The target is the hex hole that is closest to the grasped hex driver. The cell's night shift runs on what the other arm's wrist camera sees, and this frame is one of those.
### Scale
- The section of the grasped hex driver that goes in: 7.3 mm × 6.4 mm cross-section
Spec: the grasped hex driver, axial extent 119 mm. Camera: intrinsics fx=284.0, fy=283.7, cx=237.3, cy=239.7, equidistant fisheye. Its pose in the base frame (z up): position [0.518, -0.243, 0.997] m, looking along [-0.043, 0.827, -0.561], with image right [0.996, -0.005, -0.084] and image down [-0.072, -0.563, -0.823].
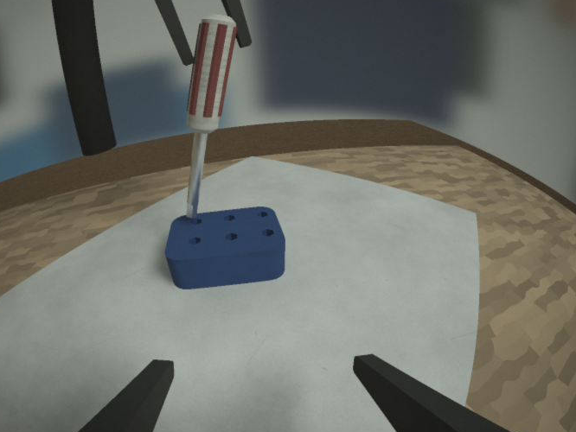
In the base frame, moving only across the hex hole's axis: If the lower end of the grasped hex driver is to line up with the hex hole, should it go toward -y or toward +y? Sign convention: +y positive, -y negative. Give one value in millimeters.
0.5
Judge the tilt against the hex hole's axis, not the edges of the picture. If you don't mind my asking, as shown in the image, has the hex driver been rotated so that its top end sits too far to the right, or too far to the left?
Its top end sits 14° too far to the right.
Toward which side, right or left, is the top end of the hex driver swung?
right
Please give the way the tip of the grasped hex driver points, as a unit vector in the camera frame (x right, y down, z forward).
[-0.18, 0.78, 0.60]
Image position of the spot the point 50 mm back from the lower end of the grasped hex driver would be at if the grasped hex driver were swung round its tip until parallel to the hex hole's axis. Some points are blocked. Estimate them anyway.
(177, 139)
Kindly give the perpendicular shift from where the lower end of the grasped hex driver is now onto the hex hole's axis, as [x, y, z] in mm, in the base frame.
[2.4, 0.5, 0.0]
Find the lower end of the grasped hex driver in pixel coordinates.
(191, 215)
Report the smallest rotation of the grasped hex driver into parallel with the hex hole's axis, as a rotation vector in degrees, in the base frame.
[-3, -15, 0]
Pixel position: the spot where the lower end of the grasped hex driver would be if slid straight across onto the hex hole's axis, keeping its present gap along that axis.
(195, 215)
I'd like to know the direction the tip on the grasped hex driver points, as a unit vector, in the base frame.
[-0.26, 0.06, -0.96]
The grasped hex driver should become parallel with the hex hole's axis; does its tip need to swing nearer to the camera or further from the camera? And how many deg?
nearer, 7 deg
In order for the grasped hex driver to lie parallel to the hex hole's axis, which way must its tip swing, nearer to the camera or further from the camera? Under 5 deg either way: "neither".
nearer
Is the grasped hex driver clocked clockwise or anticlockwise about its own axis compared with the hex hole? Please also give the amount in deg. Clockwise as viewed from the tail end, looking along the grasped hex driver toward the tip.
Unclear from this view: probably between 11 deg clockwise and 30 deg anticlockwise. A closer look or another angle would help.
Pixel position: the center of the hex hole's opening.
(196, 221)
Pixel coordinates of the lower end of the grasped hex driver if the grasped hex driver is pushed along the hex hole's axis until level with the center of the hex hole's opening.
(192, 222)
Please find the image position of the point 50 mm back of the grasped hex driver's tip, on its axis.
(200, 140)
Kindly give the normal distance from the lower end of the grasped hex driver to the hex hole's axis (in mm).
2.5 mm
